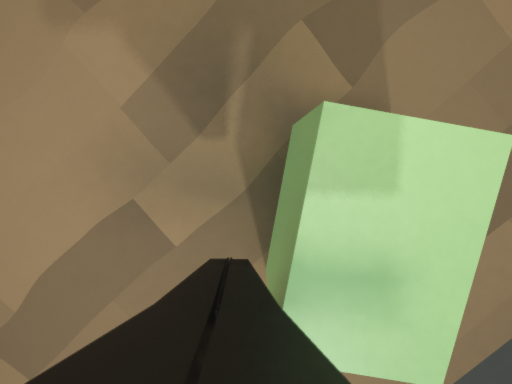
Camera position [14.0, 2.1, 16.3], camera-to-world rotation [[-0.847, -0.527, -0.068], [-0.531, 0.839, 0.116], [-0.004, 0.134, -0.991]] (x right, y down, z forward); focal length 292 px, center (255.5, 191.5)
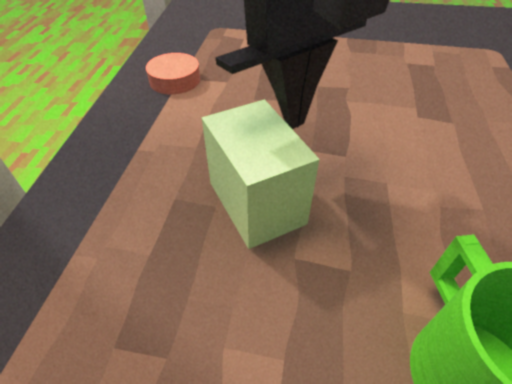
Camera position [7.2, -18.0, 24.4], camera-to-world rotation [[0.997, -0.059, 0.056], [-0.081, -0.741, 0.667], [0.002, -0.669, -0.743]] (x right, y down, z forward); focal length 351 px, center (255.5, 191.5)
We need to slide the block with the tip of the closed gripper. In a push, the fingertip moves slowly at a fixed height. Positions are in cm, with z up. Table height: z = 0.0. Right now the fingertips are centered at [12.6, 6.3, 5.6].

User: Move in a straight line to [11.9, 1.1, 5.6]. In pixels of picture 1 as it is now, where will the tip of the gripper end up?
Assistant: [321, 160]

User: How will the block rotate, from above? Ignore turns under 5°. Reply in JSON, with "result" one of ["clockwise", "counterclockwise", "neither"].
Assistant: {"result": "clockwise"}

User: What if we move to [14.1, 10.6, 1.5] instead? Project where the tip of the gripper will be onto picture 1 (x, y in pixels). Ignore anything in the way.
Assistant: [172, 288]
